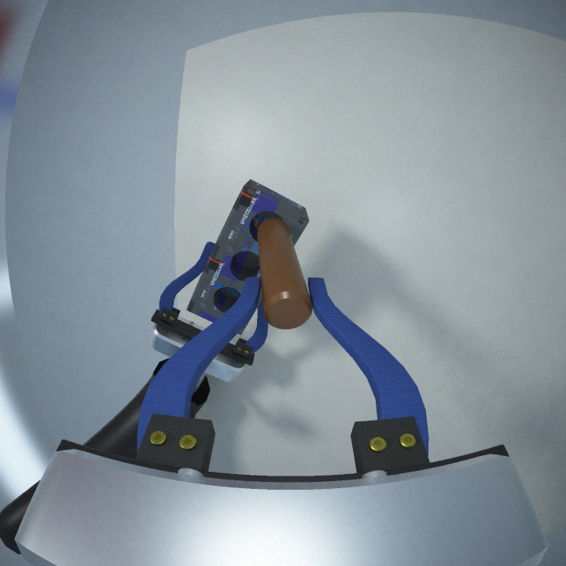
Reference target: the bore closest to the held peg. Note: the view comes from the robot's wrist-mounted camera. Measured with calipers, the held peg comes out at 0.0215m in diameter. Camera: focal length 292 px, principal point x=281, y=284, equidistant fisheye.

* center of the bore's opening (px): x=267, y=228
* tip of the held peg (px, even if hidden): x=272, y=231
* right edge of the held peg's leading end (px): x=285, y=233
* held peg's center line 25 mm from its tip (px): x=276, y=248
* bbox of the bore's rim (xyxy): [249, 211, 284, 244]
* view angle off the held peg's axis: 24.0°
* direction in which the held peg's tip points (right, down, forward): [-0.10, -0.56, 0.82]
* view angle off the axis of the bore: 17.2°
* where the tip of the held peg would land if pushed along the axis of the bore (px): x=273, y=230
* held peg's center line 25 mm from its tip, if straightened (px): x=271, y=244

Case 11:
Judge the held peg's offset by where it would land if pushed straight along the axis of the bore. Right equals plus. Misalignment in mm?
4 mm

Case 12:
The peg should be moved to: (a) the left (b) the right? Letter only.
a

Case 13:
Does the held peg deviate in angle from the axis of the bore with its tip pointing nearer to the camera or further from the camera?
nearer

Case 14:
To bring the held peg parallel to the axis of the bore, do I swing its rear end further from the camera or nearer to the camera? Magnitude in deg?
4.9° nearer

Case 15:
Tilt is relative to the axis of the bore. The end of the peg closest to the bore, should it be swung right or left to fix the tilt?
It should be swung right.

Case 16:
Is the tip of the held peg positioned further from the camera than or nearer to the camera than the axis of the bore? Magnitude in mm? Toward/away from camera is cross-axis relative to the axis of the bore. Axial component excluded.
1 mm further
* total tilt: 9.1°
